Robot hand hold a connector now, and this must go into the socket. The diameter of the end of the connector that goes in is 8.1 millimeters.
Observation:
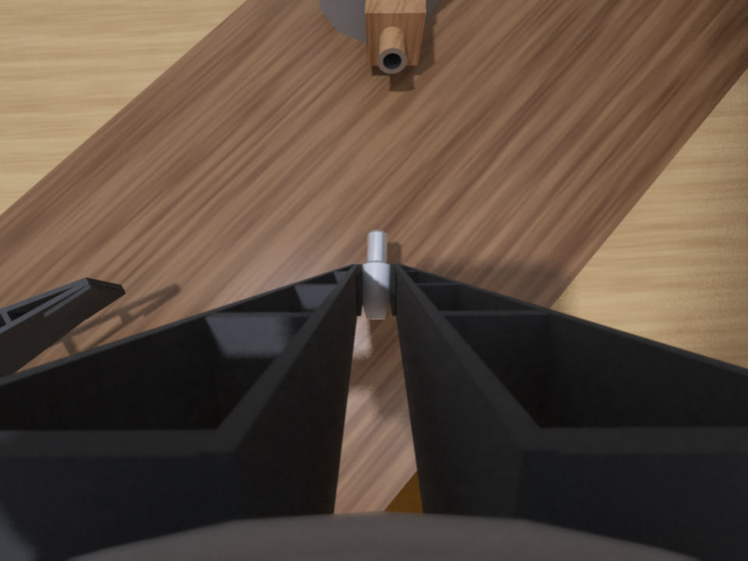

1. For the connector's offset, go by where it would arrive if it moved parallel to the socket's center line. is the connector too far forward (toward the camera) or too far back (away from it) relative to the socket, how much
too far forward, 5.7 mm
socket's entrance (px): x=392, y=61
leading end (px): x=377, y=232
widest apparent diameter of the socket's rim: 19 px
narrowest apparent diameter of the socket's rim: 16 px
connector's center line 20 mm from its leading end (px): x=376, y=280
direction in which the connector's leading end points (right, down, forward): [0.03, -0.99, 0.17]
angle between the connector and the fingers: 66.0°
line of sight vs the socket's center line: 45.1°
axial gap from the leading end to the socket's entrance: 8.54 cm
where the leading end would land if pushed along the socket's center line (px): x=377, y=50
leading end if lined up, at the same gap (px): x=393, y=236
